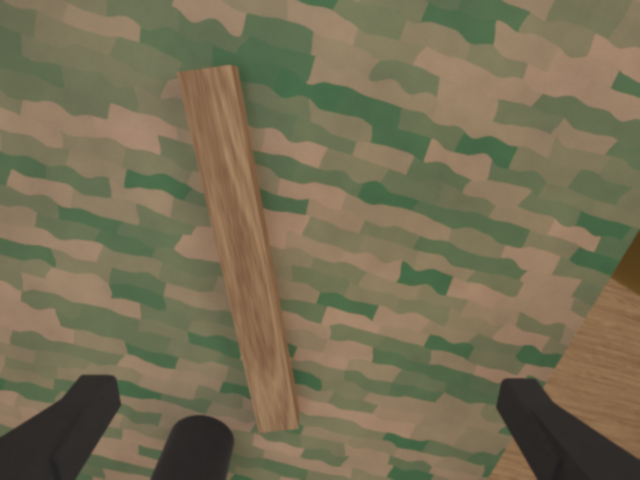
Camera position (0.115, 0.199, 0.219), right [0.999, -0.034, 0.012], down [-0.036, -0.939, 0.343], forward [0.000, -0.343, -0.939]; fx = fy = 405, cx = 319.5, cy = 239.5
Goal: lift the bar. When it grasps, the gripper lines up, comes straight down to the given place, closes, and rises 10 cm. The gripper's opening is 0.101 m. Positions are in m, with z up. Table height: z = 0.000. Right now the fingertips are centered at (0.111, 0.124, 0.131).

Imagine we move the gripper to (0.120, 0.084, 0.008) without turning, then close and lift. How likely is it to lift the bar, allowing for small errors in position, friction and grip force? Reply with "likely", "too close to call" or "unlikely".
unlikely
